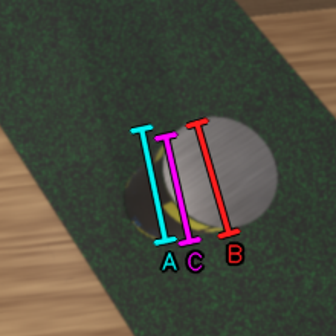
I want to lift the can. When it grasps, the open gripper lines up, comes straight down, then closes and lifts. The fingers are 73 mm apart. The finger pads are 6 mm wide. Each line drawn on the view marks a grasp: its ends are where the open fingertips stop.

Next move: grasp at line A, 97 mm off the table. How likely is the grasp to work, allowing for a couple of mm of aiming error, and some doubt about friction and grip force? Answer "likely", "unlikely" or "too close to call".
unlikely
